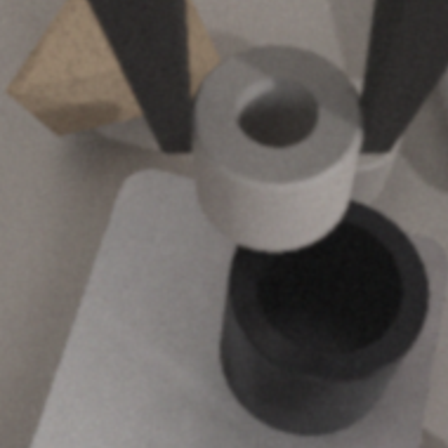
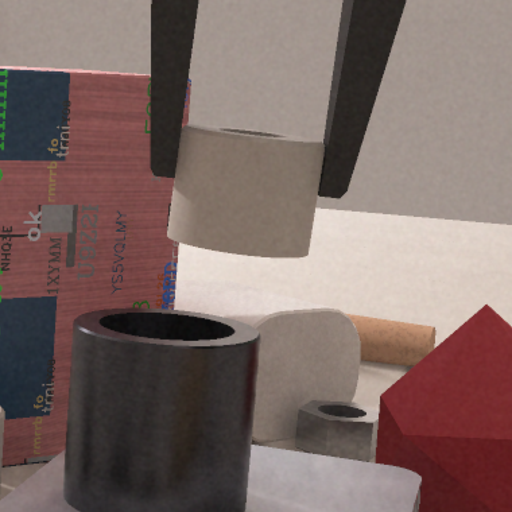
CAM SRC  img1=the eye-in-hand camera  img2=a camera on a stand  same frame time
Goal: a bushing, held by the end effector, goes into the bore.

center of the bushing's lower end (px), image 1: (272, 180)
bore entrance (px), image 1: (329, 283)
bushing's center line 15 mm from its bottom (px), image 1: (276, 127)
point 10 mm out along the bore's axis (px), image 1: (338, 258)
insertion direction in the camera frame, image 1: [-0.06, 0.44, 0.89]
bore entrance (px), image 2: (166, 325)
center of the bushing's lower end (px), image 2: (237, 244)
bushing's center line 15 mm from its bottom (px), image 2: (249, 156)
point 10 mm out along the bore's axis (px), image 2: (170, 271)
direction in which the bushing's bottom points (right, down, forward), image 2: [-0.11, 0.97, 0.20]
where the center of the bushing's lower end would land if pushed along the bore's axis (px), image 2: (228, 341)
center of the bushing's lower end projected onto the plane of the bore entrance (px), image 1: (263, 230)

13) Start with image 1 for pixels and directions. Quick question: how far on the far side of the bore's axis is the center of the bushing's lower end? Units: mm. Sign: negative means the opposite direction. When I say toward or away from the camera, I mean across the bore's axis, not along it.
+7

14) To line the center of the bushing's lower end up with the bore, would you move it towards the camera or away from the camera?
towards

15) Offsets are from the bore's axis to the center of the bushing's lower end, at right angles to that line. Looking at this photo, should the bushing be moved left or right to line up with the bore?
It should be moved right.

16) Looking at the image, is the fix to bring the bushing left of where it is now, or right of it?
The fix is to bring it right.

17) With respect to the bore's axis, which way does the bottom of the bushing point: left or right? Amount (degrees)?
right, 3°

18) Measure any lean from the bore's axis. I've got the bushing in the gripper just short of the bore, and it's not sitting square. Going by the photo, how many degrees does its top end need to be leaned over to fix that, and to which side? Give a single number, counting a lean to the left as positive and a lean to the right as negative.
-3°
